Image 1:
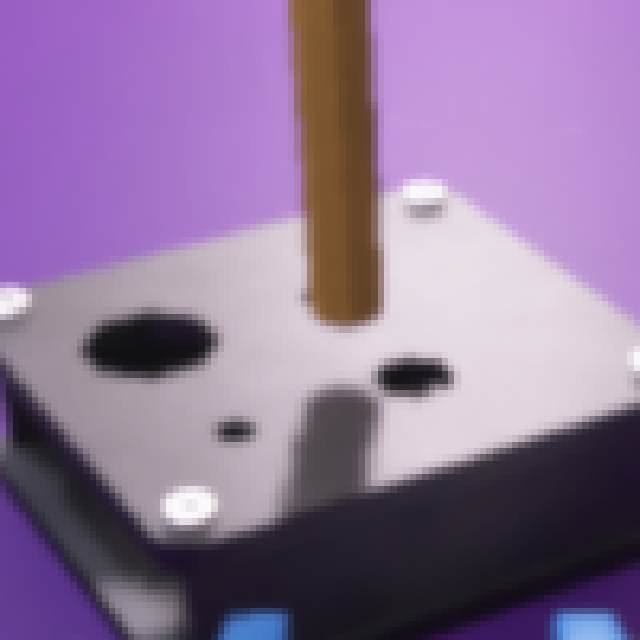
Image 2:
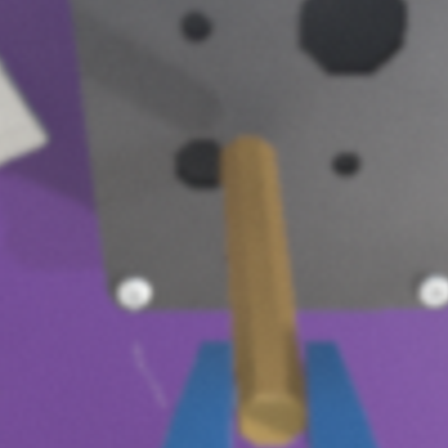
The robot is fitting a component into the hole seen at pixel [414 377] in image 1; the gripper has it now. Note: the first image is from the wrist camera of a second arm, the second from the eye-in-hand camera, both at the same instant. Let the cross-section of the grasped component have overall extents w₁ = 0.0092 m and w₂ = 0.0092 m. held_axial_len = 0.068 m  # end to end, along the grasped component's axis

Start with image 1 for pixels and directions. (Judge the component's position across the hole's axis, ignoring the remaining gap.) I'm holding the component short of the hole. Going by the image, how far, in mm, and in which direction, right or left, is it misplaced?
8.6 mm, left
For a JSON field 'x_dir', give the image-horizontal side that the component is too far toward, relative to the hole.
left
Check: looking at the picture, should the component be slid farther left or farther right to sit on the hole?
Farther right
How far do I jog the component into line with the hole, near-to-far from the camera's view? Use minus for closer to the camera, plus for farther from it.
-4.9 mm
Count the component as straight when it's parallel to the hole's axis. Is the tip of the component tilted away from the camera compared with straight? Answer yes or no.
no
